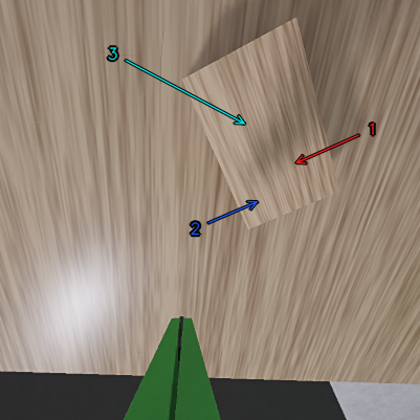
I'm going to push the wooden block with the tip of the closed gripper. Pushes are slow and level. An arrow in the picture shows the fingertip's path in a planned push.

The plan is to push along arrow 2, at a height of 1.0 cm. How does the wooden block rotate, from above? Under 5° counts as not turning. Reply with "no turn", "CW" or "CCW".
CCW

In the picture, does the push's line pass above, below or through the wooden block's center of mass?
Below it

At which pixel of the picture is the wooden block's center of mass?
(262, 136)

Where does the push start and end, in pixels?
From (208, 222) to (256, 202)
